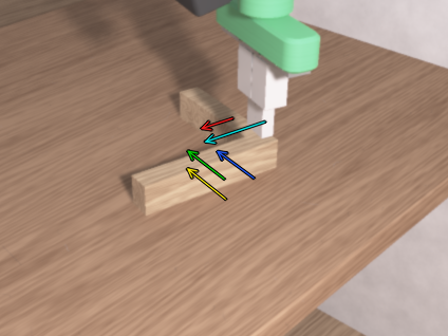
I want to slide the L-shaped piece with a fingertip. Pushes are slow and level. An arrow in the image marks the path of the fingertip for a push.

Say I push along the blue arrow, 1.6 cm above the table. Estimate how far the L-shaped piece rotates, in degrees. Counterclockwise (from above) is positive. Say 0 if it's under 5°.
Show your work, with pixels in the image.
The push goes from (253, 178) to (217, 151).
In the image, it goes mostly left.
The center of mass is at (213, 149).
The push's line passes through the center of mass.
Pushing left, through the center of mass, slides it with almost no turn.
Answer: 0
